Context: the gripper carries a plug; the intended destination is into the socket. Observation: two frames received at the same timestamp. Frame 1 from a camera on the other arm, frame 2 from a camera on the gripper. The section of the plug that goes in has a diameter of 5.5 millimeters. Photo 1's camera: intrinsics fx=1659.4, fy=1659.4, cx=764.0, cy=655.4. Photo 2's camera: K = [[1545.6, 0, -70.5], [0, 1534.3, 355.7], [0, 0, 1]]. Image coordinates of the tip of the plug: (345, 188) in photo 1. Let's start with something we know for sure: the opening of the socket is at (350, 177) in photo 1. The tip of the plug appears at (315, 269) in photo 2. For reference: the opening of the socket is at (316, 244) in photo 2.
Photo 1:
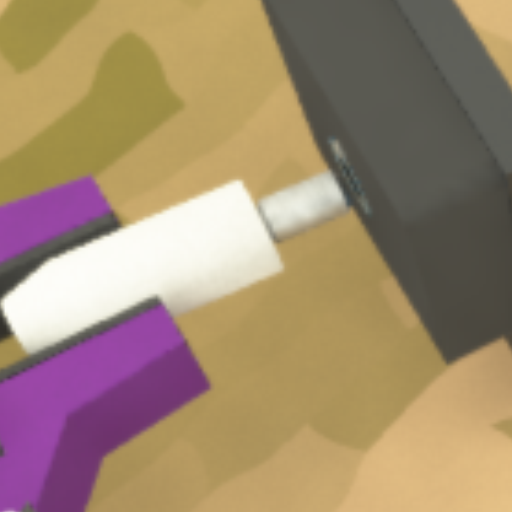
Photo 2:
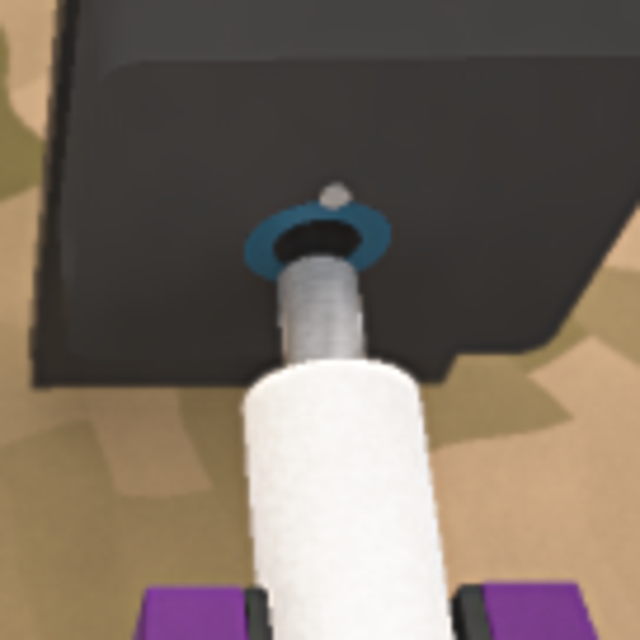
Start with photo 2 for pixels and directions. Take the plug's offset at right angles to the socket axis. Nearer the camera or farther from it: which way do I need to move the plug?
Nearer the camera.
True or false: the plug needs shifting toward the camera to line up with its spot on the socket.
True
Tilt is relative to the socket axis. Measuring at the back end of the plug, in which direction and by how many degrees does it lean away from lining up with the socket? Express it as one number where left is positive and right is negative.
+3°
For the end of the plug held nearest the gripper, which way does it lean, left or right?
left
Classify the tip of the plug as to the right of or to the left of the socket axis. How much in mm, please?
Left, 0.4 mm
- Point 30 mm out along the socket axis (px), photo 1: (123, 285)
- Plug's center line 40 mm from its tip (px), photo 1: (36, 322)
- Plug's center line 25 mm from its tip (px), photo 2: (350, 594)
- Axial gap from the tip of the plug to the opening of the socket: 1.1 mm
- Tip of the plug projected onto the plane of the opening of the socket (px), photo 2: (313, 256)
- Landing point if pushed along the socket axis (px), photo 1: (353, 185)
